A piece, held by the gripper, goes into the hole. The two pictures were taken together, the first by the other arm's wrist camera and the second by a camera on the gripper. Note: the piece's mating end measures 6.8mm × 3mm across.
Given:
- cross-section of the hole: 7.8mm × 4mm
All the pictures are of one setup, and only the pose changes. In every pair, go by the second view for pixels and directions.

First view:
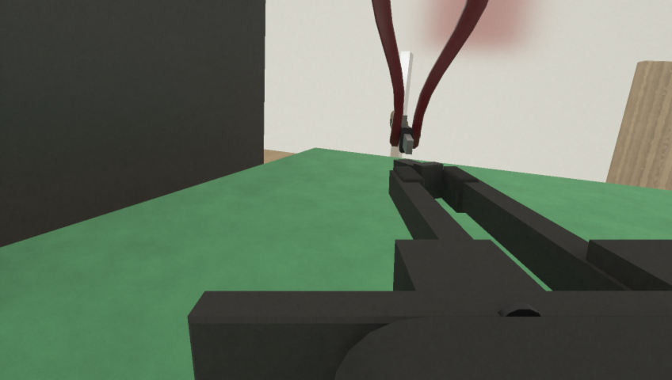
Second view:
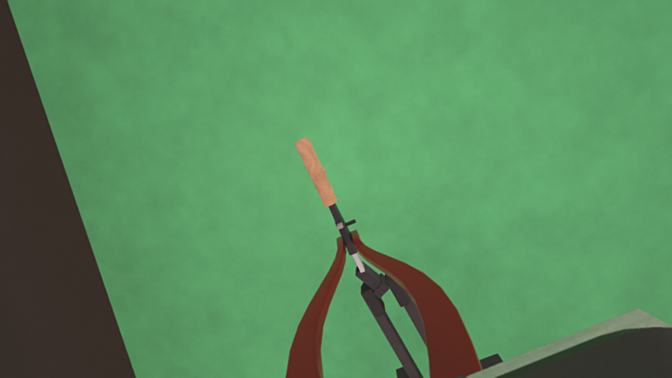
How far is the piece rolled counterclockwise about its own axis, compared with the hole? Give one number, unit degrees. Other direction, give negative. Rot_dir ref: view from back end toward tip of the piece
2

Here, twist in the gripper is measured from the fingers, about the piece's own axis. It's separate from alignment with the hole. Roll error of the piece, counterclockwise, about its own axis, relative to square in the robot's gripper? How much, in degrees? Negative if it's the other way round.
-3

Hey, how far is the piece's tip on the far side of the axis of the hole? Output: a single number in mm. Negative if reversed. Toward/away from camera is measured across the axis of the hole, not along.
-11.9
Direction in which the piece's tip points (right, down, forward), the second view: [0.41, 0.89, 0.19]

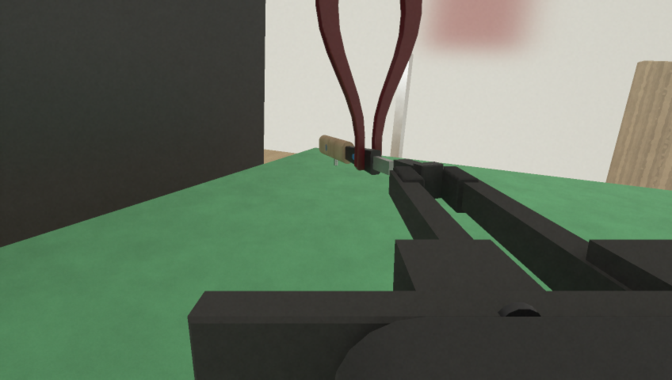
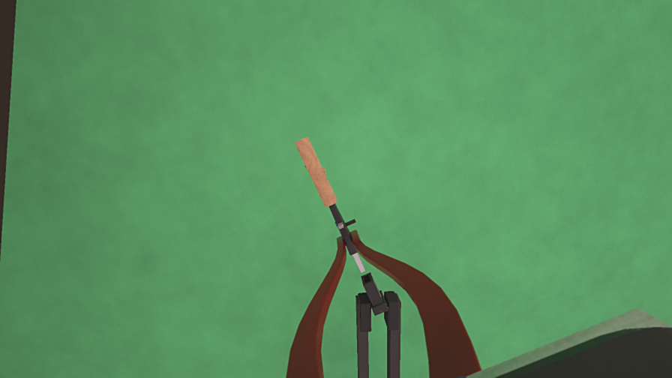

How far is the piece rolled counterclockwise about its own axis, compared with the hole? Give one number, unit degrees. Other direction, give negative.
0

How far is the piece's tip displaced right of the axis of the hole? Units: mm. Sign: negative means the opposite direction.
0.0

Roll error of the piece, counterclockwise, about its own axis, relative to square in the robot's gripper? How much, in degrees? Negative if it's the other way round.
0

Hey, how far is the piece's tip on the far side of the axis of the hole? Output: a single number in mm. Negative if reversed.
0.0
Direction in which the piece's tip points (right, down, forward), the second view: [0.41, 0.89, 0.19]

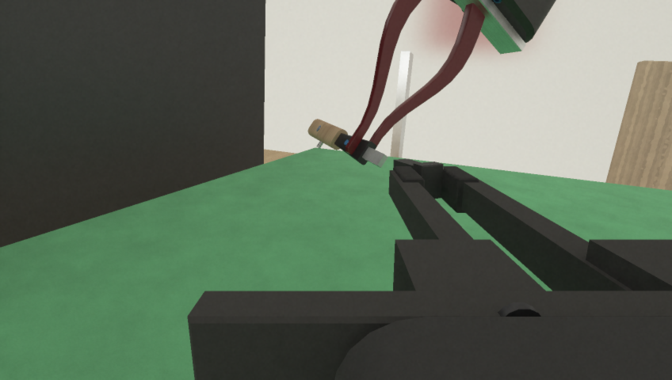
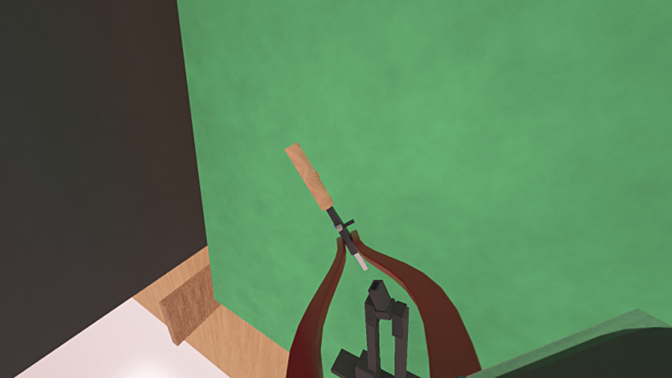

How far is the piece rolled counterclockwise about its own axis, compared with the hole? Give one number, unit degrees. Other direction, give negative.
35

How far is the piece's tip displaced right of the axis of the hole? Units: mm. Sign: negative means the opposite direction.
-1.0

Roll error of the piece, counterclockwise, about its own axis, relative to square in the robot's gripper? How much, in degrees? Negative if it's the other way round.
0

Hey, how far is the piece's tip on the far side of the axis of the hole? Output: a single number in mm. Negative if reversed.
-1.6
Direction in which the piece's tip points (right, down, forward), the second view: [0.49, 0.84, 0.23]

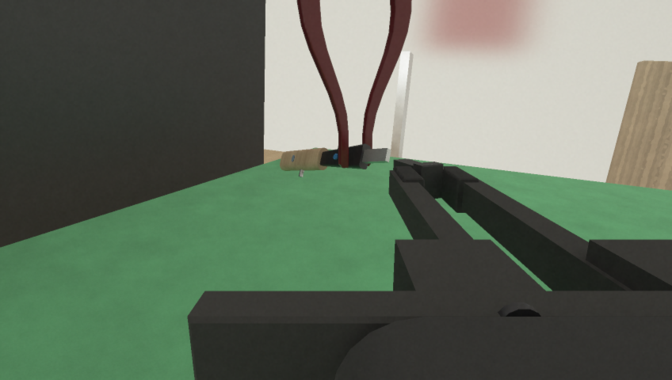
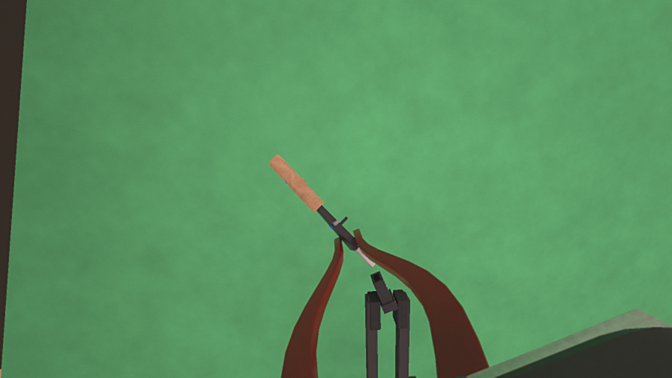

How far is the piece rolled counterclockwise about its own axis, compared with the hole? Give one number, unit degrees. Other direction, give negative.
22

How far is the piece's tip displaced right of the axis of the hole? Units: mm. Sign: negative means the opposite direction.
0.9

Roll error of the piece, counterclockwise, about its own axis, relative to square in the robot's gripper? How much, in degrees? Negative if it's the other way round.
20

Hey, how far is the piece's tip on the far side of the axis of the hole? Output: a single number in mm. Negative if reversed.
-5.5
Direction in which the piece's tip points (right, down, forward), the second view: [0.68, 0.73, 0.00]
